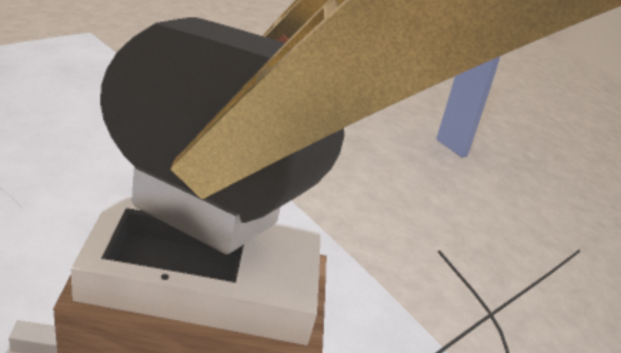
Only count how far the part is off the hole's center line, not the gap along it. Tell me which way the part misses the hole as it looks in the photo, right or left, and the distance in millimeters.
Right, 6.2 millimeters

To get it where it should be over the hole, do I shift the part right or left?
left

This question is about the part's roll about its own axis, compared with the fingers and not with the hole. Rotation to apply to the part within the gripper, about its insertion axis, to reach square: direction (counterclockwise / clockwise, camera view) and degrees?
counterclockwise, 28.6°

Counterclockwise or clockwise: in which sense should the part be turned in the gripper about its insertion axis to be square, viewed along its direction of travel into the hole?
Counterclockwise

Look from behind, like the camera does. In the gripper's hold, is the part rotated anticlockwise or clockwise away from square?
It's rotated clockwise by 28.6 degrees.

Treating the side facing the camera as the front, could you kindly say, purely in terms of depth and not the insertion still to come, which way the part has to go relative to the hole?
Toward the front

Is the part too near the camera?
No

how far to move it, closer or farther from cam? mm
closer, 5.7 mm

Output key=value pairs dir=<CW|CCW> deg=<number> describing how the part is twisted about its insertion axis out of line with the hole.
dir=CW deg=28.6

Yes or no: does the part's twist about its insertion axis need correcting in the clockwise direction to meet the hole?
No

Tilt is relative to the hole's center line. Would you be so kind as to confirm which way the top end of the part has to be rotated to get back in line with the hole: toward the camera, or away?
Toward
